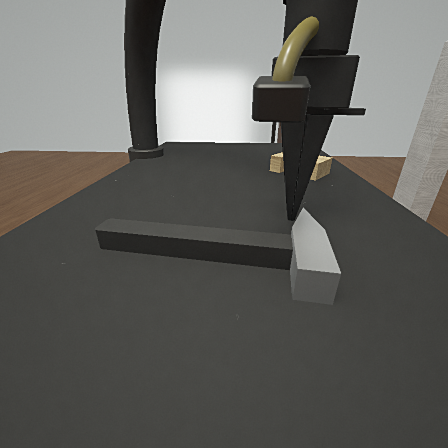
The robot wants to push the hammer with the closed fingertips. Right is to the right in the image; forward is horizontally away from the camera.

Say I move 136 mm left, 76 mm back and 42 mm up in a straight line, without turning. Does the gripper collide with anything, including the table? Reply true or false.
false
